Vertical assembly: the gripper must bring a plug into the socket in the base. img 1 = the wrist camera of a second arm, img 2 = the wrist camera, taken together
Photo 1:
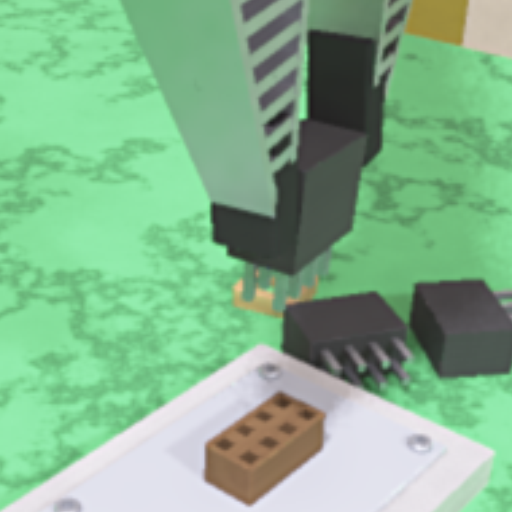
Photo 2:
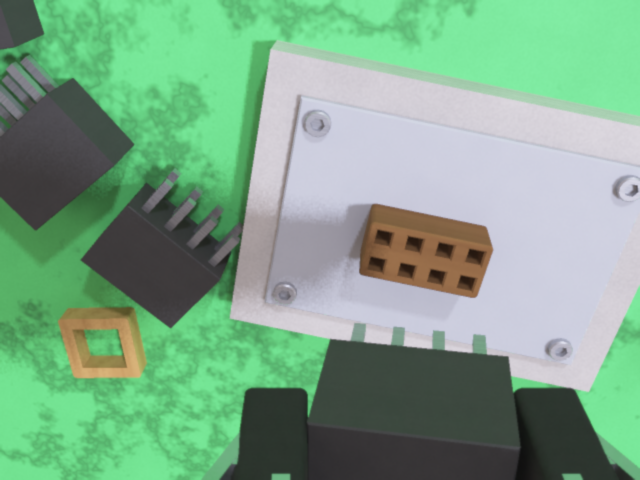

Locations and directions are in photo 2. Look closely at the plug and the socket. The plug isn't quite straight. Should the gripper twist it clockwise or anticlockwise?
clockwise
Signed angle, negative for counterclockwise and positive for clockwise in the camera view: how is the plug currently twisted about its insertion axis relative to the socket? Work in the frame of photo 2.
-11°
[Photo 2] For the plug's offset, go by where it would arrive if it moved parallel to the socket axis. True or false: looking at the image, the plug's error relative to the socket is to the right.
False
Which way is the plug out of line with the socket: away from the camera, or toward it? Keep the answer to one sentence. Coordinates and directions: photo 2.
It is out of line toward the camera.
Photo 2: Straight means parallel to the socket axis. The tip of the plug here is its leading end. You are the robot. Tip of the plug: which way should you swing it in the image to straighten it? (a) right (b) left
b
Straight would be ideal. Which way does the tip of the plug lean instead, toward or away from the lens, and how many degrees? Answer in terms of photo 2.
Away from the lens, 2°
